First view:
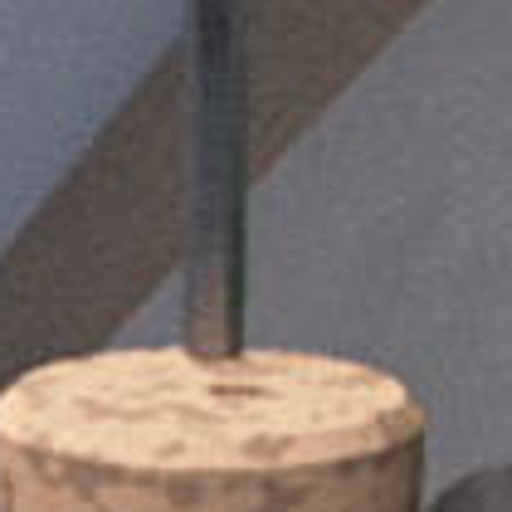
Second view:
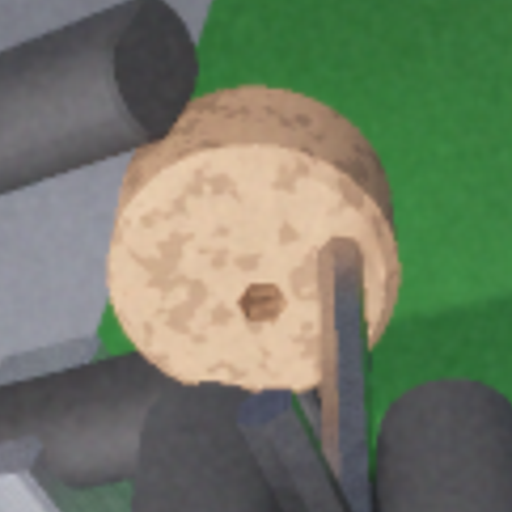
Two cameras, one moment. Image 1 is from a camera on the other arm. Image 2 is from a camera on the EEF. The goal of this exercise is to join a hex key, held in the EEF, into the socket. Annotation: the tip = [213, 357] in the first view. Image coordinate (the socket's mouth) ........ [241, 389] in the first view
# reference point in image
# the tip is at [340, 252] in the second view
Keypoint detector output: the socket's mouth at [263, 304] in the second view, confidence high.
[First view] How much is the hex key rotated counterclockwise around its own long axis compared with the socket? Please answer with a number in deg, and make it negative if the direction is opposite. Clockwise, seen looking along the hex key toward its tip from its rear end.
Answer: -6

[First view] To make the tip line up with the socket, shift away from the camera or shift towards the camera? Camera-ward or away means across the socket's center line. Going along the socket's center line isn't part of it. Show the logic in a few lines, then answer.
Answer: The first view: tip at [213, 357], socket at [241, 389]
The second view: tip at [340, 252], socket at [263, 304]
Let g be the gap along the axis, d the offset away from the first view's camera, and s the offset to the right in the first view
s ≈ -2.1 mm
In the first view it looks 2.5 mm out along the axis: 0.97 g + 0.23 d = 2.5
In the second view it looks 8.0 mm across the axis (right is positive): 0.88 d + 0.47 s = 8.0
Solving: g = 0.2 mm, d = 10.2 mm
Answer: towards

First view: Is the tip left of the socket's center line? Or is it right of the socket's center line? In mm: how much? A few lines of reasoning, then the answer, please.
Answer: Tip at [213, 357], socket at [241, 389]
Gap along the axis ≈ 0.2 mm
Pushed straight in, it lands at [213, 359]
Its miss has a component of 28.6 px left
Scale that way ≈ 13.29 px/mm
Offset = 28.6 / 13.29 = 2.2 mm
Answer: left, 2.2 mm
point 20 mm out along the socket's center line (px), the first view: [245, 105]
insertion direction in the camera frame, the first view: [0.00, 0.95, 0.33]
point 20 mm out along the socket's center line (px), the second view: [260, 410]
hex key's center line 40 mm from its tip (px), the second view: [350, 485]
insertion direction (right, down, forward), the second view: [0.00, -0.60, 0.80]
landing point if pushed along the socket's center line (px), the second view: [340, 252]
